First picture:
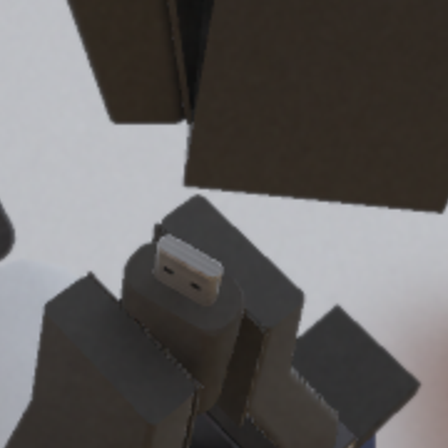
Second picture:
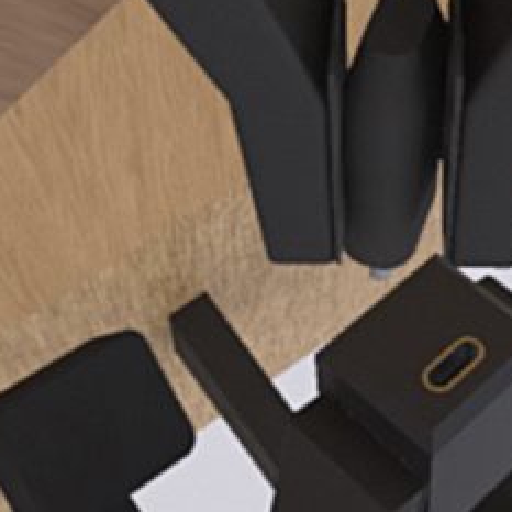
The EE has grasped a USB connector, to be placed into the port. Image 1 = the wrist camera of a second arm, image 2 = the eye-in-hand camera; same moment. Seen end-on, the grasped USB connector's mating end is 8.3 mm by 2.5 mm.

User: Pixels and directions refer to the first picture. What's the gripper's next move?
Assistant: Swing the USB connector's rear end 2° to the near side, pivoting on its tip. Twist it 27° clockwise, as seen from its rear end. Shift the USB connector 7.7 mm right and 5.4 mm to the far side. Then guide it straight in.
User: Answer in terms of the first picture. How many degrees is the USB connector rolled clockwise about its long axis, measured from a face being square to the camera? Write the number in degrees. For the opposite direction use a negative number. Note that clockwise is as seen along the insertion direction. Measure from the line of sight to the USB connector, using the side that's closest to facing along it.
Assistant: -21
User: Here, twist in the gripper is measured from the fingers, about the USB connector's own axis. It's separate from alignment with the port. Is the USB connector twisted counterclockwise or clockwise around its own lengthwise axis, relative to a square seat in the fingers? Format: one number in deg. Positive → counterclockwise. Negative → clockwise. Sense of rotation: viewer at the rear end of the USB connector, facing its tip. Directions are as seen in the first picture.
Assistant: -17
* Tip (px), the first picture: [190, 256]
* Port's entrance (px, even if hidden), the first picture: [304, 81]
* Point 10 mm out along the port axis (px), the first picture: [289, 139]
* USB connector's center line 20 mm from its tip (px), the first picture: [175, 333]
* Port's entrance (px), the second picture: [453, 364]
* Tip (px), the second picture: [387, 253]
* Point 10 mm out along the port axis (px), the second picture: [457, 322]
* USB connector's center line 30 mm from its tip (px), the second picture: [397, 72]
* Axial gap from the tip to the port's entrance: 28.6 mm
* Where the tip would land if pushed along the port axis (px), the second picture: [387, 383]
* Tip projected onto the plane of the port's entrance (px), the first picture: [219, 106]
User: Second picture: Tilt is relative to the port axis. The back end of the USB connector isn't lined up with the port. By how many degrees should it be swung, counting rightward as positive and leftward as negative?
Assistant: -2°
